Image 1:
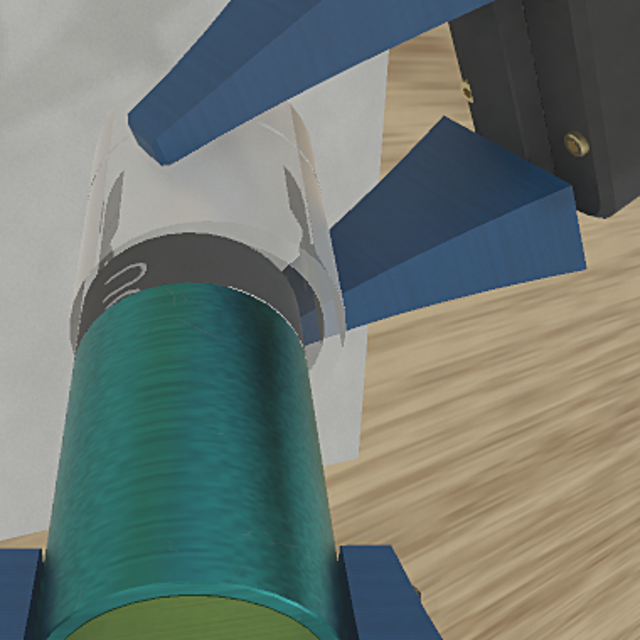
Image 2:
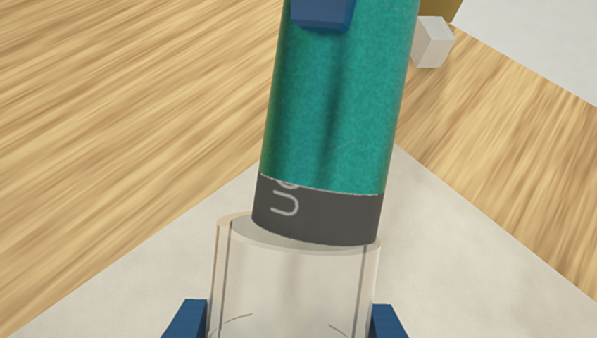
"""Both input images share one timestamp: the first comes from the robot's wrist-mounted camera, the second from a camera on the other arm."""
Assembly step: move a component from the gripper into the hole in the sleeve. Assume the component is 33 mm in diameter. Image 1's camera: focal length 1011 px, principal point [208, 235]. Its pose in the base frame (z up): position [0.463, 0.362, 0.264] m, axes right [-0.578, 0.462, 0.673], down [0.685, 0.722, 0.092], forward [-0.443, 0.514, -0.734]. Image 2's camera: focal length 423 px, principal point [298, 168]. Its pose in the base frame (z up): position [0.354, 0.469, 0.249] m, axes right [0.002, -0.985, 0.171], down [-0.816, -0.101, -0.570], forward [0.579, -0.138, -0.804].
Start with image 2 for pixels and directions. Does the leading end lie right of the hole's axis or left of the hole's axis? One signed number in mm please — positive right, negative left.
+4
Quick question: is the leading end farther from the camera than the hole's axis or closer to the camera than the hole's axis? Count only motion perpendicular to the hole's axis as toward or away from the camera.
Farther
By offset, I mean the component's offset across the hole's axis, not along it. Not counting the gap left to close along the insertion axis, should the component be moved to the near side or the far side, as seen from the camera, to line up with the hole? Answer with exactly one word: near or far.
near
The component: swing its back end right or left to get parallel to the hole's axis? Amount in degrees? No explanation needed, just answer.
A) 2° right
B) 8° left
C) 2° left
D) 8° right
C
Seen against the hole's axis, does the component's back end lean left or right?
Right
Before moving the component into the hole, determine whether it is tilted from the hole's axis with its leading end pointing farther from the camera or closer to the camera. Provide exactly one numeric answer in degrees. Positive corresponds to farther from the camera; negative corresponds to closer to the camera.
+1
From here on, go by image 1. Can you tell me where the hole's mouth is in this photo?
[208, 334]
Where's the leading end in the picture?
[190, 323]
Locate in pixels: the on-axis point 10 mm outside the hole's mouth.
[209, 379]
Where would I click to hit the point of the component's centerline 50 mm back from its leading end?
[191, 600]
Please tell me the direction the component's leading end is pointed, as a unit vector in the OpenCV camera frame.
[-0.02, -0.54, 0.84]
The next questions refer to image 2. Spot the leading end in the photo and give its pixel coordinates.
[313, 226]
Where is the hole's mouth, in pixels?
[298, 229]
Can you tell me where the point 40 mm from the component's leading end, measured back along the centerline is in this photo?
[338, 73]
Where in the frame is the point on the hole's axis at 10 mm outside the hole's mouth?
[303, 191]
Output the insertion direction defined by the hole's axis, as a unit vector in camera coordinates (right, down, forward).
[-0.12, 0.99, 0.10]
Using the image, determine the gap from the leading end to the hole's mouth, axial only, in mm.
1 mm
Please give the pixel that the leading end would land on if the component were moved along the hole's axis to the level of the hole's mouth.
[312, 229]
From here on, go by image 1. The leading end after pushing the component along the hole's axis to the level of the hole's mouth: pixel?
[190, 319]
